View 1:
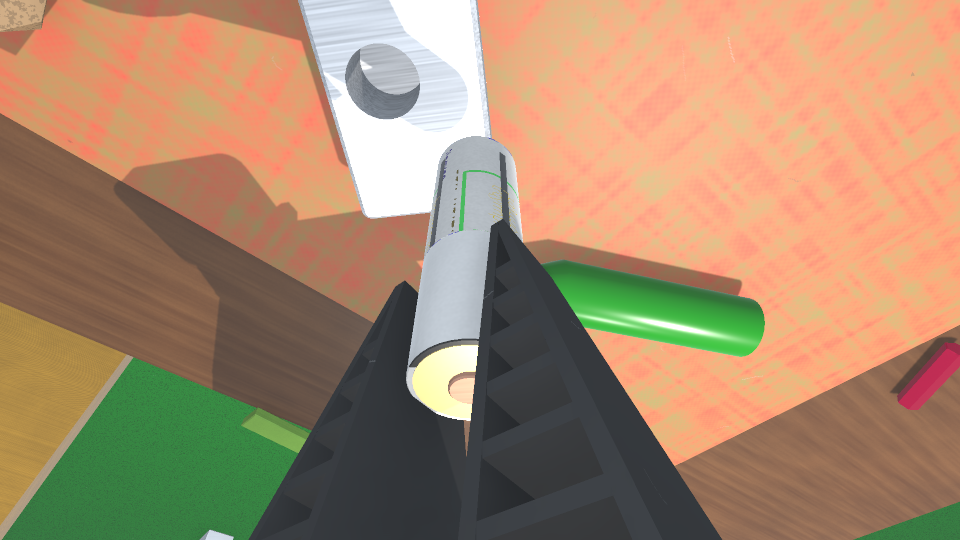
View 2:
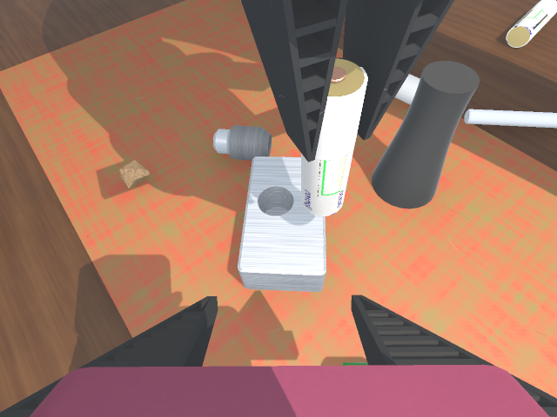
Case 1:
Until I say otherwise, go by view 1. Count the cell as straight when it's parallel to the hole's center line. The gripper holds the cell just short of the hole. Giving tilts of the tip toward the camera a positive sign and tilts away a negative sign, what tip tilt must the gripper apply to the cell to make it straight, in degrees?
-2°

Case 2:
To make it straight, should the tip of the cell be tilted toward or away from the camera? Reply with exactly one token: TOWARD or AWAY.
AWAY

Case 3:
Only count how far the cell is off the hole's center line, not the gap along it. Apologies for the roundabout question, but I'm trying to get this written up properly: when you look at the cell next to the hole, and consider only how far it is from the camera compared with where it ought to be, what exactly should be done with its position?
Move it closer to the camera

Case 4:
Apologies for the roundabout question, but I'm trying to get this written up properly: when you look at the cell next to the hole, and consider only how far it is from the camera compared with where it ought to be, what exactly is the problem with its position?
It's too far from the camera

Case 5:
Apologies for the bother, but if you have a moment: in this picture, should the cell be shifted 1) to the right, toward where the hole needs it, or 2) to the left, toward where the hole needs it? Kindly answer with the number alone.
2

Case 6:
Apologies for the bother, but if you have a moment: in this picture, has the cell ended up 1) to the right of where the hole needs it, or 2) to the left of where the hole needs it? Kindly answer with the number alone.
1

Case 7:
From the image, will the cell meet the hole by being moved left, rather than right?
Yes
